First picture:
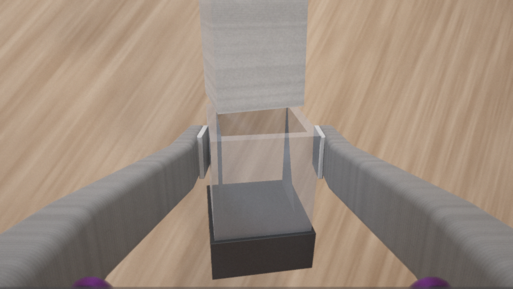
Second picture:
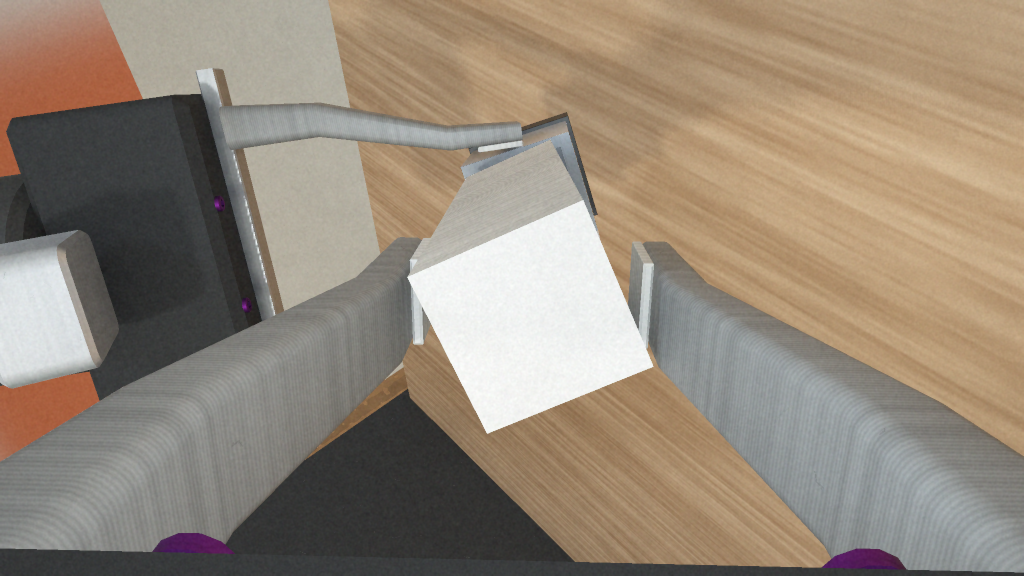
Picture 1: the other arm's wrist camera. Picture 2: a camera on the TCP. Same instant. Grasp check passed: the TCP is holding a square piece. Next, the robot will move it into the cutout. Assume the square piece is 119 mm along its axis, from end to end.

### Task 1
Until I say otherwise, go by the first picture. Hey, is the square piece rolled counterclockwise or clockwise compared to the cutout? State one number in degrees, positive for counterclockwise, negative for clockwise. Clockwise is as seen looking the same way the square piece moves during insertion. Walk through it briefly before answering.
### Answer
Across its tip, its midline runs from (210,102) to (288,95)
Matched to the cutout, that would run from (210,100) to (290,96)
So it's rolled about 6° counterclockwise
So: 6

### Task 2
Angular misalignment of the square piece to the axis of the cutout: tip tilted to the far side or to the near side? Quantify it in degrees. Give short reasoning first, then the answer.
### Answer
If it were straight, the square piece would be seen about 72° from end-on
It's seen about 75° from end-on
Its back end leans 75 - 72 = 3° to the far side, so its tip points to the near side
So: 3° to the near side

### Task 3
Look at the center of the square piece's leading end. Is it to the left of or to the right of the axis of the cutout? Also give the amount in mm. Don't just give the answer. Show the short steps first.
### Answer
Tip at (251,98), cutout at (257,118)
Gap along the axis ≈ 8.0 mm
Pushed straight in, it lands at (250,119)
Its miss has a component of 7.1 px left
Scale that way ≈ 2.67 px/mm
Offset = 7.1 / 2.67 = 2.7 mm
So: 2.7 mm left

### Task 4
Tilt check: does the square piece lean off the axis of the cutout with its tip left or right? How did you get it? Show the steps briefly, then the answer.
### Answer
Tip at (251,98)
20 mm back along its center line: (249,41)
If it were straight, that would be at (251,41)
The difference has a component of 1.9 px left
At about 2.94 px/mm, that's 1.9 / 2.94 = 0.6 mm
Its back end leans asin(0.6 / 20) = 2° that way, so its tip points right
So: Right

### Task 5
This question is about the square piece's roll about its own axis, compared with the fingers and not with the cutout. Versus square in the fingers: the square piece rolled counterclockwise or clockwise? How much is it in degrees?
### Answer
25° counterclockwise

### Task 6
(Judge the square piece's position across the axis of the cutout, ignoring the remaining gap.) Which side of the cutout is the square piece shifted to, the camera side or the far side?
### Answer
The camera side, 0.9 mm.

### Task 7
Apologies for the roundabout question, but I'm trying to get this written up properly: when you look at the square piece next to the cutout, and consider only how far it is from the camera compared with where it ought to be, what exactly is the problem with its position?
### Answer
It's too close to the camera
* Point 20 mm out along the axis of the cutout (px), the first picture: (259,65)
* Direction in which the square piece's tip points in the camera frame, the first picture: [0.01, 0.92, 0.39]
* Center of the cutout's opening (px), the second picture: (531,203)
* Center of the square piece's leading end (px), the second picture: (526,200)
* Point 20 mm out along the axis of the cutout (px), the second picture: (529,216)
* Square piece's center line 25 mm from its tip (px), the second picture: (527,214)
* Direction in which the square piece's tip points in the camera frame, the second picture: [0.00, -0.28, 0.96]
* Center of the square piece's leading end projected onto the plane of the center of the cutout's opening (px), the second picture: (527,195)
